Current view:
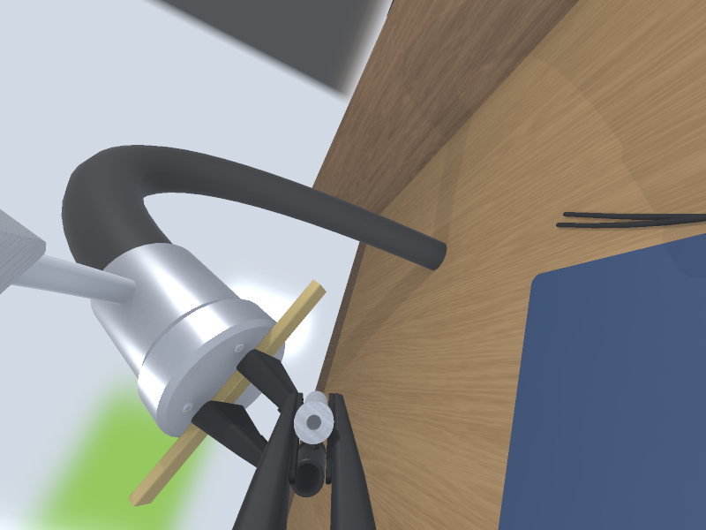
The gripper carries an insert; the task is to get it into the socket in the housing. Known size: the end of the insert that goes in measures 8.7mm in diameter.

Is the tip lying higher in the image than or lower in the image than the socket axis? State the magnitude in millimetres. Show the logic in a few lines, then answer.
Tip at (316, 402), socket at (307, 478)
Gap along the axis ≈ 12.6 mm
Pushed straight in, it lands at (317, 397)
Its miss has a component of 80.7 px toward the top of the picture
Scale that way ≈ 2.65 px/mm
Offset = 80.7 / 2.65 = 30.5 mm
=> higher, 30.5 mm
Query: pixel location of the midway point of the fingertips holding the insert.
(316, 395)
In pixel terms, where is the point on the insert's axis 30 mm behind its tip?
(314, 421)
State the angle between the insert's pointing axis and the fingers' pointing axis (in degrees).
54°
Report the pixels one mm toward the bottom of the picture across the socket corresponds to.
2.8
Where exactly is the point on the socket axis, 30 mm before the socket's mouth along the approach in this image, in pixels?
(299, 516)
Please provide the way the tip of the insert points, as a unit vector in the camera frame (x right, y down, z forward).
[-0.09, 0.21, 0.97]
